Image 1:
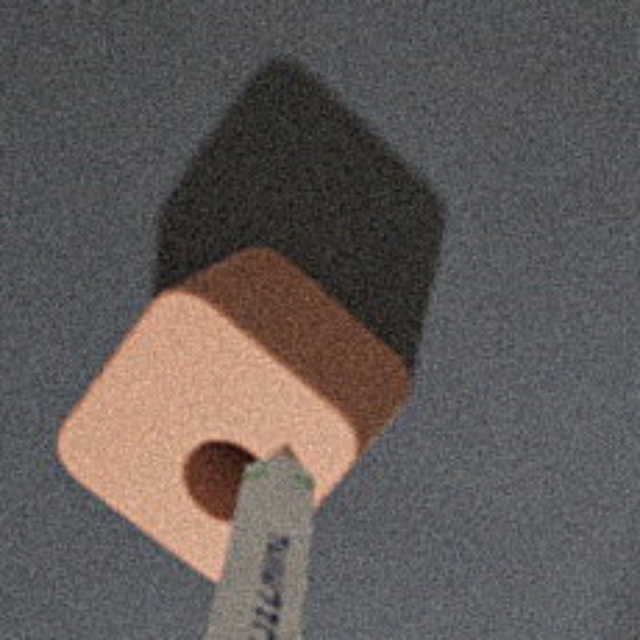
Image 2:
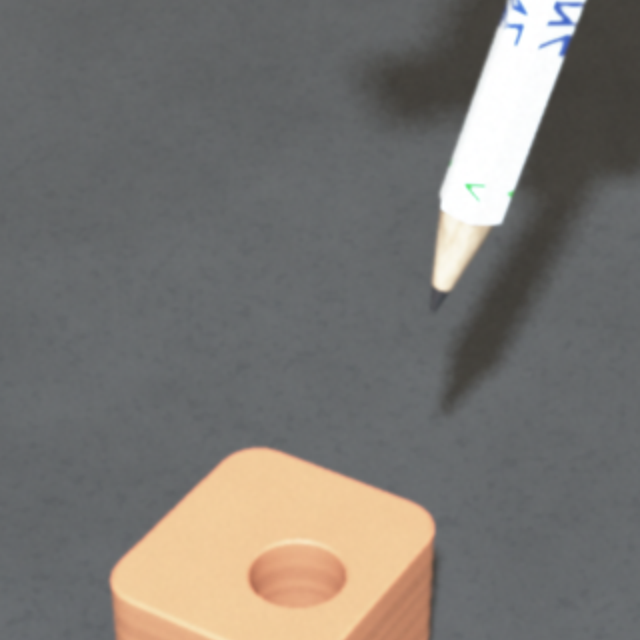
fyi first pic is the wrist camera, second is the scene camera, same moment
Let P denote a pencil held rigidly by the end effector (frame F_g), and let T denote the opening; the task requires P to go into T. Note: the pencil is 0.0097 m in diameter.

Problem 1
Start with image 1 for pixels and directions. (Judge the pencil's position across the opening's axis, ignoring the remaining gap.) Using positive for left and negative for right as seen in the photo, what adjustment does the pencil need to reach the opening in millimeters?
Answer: +24 mm
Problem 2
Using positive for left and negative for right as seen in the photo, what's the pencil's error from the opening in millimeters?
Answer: -24 mm
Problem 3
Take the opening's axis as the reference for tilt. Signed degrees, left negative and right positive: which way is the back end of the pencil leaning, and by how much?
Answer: +16.1°
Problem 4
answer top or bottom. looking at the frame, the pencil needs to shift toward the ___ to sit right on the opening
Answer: bottom
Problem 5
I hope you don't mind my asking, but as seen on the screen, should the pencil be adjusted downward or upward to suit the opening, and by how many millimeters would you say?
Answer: Downward, 17 mm
